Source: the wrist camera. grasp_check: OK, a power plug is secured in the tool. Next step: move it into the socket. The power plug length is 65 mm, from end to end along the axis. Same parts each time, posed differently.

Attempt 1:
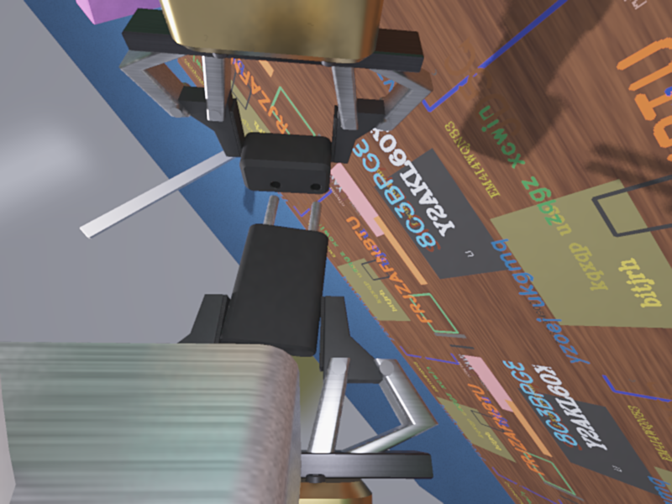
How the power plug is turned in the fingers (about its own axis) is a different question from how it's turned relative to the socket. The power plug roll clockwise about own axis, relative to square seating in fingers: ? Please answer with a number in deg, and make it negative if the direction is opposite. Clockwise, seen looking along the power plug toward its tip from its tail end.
6
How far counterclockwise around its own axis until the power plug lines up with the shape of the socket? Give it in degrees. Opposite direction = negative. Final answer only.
3
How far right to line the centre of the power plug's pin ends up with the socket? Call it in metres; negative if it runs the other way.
-0.0007
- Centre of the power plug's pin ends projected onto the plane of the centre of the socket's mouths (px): (297, 180)

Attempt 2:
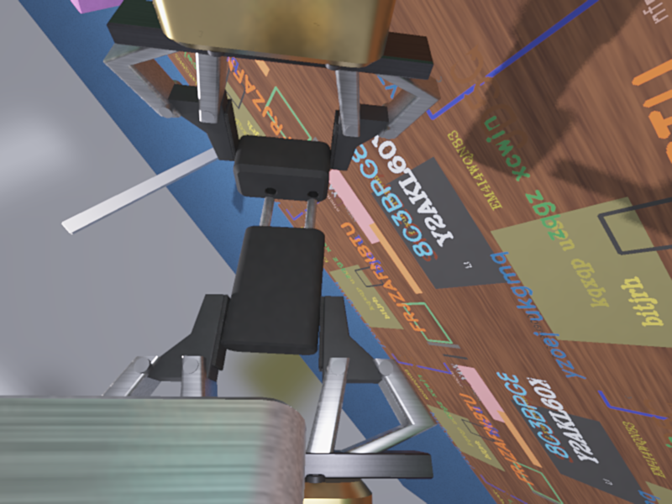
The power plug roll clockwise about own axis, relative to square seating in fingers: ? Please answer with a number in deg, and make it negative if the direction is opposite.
0
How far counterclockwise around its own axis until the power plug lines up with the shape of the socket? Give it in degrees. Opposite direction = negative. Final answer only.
-5
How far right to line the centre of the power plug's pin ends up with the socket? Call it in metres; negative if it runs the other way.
0.0002
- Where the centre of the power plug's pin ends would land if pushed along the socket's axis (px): (291, 193)
